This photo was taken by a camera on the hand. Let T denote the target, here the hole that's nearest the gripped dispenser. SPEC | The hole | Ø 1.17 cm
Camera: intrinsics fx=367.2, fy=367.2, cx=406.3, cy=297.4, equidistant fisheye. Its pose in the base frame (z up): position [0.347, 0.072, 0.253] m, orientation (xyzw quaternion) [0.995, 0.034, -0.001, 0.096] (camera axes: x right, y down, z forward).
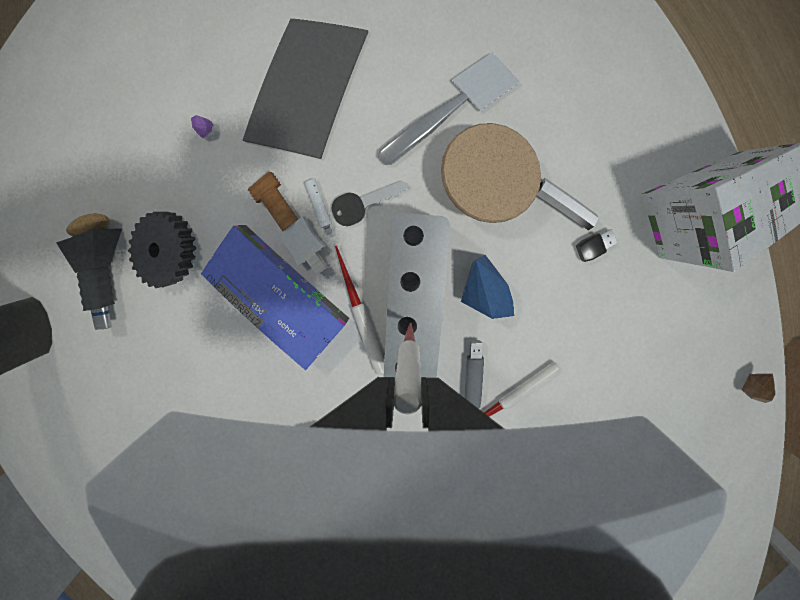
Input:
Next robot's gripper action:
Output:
Shift the gripped dispenser 1.7 mm left and 3.2 mm farther from the camera. Then slide it straight in.
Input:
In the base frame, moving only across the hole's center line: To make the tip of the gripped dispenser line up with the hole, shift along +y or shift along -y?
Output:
-y
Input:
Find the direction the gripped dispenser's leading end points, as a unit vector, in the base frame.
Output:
[0.01, 0.00, -1.00]
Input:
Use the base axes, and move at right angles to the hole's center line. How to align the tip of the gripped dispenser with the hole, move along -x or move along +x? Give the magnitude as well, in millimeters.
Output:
-x, 1.6 mm
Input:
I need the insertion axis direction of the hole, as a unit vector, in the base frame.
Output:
[0.00, 0.00, -1.00]
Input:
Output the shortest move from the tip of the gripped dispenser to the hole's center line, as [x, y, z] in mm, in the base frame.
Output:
[-1.6, -3.3, 0.0]
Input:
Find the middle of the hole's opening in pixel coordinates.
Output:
(407, 326)
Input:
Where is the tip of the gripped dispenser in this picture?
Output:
(410, 324)
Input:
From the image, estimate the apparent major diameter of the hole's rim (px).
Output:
20 px
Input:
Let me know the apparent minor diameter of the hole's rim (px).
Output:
19 px
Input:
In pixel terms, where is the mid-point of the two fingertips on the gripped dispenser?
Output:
(407, 387)
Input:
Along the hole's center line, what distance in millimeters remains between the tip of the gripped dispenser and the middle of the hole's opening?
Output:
7.1 mm
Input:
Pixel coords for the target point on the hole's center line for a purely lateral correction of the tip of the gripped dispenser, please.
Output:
(407, 329)
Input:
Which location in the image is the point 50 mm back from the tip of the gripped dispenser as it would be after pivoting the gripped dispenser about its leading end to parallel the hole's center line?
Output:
(410, 354)
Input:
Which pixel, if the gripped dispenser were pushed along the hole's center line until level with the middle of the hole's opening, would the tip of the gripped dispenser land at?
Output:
(410, 321)
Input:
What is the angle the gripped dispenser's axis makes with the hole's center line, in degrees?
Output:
1 degree
